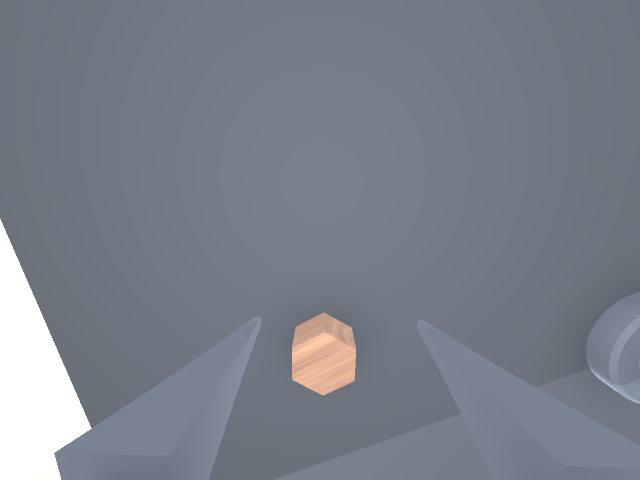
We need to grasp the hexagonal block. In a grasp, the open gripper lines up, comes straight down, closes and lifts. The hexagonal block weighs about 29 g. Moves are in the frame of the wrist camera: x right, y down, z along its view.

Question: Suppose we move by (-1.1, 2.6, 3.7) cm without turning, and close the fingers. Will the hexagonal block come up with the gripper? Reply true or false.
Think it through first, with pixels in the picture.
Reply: Open fingertips: (258, 339) and (385, 342)
Their height above the table: 0.9 cm
Way in: clear.
The fingers overlap it by 1.8 cm from their tips.
Width at the pads: 4.4 cm
Once gripped, the pads press on it head-on.
Weight: about 29 g
Center of mass: (323, 352), 0.7 cm horizontally from the middle of where it's gripped
The pads can hold that.
Answer: true

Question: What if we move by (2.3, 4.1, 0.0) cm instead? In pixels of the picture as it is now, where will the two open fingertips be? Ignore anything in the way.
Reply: (298, 385) and (454, 389)

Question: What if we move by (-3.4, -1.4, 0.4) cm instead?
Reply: (210, 296) and (361, 300)

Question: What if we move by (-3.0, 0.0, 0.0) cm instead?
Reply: (213, 320) and (369, 324)
